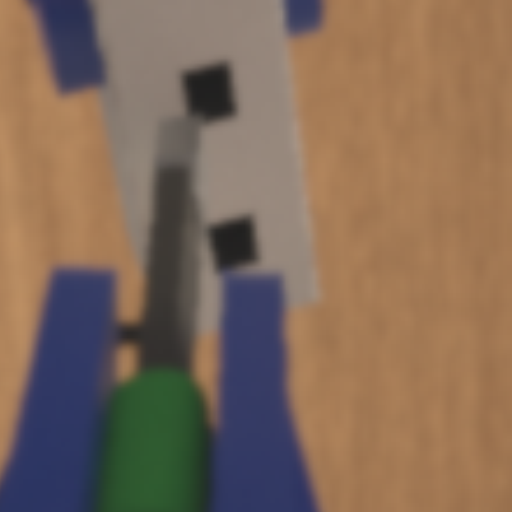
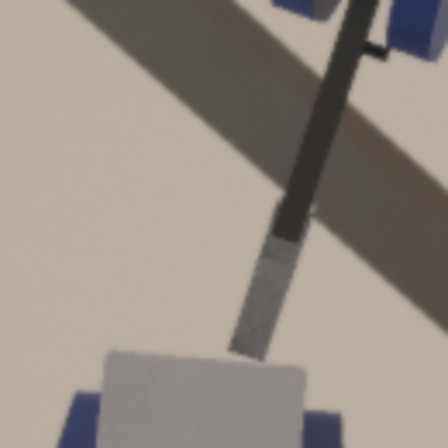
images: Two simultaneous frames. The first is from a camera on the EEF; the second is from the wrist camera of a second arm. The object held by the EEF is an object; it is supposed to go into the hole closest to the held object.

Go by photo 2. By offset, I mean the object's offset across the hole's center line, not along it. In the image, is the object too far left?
No

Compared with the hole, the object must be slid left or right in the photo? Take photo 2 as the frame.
Left

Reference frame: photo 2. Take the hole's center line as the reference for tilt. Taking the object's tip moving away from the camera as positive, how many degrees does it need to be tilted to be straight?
-19°

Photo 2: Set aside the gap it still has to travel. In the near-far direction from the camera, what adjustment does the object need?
Move it nearer the camera.

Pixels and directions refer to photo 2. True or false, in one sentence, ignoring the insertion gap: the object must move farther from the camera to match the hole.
False, it must not move farther from the camera.

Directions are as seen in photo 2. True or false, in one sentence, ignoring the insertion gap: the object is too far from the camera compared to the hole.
True, it is too far from the camera.

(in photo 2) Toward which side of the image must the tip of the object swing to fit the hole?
Right

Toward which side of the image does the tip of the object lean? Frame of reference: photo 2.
Left

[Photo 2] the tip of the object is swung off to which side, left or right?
left
